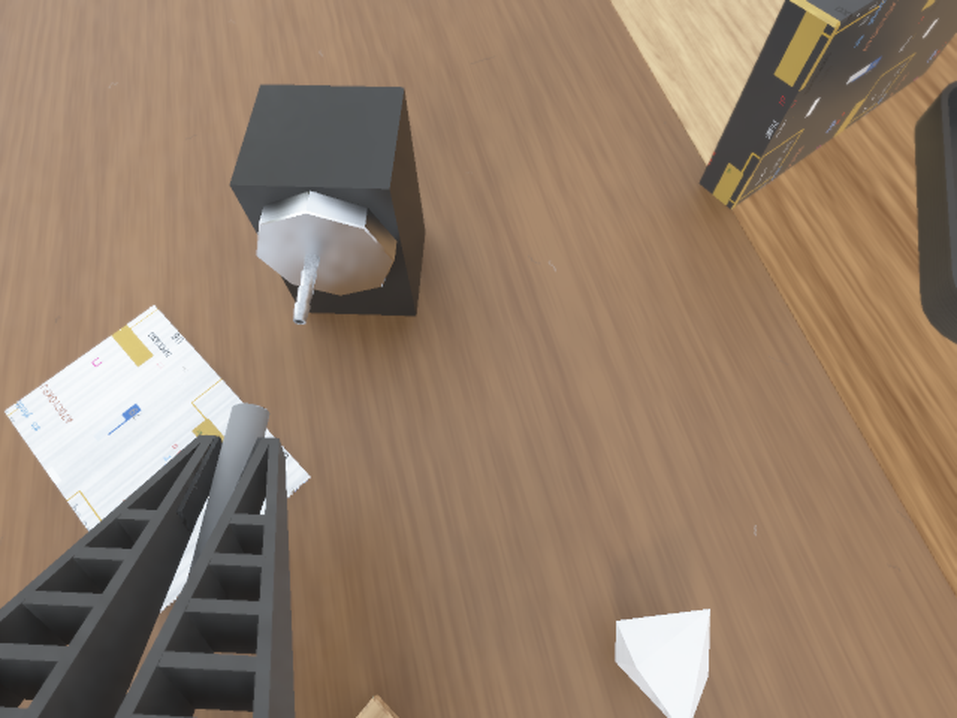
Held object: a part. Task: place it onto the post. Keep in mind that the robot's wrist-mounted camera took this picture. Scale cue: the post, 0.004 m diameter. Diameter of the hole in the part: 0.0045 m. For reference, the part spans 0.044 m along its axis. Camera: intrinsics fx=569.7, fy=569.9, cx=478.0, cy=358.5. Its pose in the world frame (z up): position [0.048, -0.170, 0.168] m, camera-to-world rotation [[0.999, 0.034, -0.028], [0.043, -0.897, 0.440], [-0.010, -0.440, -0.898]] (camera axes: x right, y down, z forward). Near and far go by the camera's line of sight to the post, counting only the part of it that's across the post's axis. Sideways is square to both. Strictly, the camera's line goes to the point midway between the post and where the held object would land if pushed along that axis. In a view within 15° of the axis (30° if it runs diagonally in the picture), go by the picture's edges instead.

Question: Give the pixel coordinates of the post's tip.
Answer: [299, 321]
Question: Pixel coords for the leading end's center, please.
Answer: [251, 409]
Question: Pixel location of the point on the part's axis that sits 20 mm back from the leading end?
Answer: [231, 491]
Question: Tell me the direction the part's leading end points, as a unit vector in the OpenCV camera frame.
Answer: [0.04, -0.89, 0.46]
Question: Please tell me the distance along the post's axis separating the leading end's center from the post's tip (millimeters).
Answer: 23.2 mm
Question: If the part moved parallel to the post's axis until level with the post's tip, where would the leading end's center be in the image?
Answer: [270, 326]
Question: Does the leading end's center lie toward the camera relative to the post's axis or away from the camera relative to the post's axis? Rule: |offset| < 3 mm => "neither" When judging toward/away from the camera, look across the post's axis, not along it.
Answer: away
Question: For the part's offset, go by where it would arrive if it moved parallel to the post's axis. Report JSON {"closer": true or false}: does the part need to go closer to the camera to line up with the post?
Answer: {"closer": true}
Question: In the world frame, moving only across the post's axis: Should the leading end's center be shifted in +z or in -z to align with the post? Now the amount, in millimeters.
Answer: +z, 3.0 mm
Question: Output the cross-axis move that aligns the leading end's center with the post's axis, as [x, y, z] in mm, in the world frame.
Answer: [8.4, 0.0, 3.0]
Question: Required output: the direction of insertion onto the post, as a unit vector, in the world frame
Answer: [0.00, 1.00, 0.00]
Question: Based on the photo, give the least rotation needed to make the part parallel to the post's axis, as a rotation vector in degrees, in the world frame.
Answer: [1, 0, 0]
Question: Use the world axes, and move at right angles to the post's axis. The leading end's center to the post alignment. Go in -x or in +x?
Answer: +x
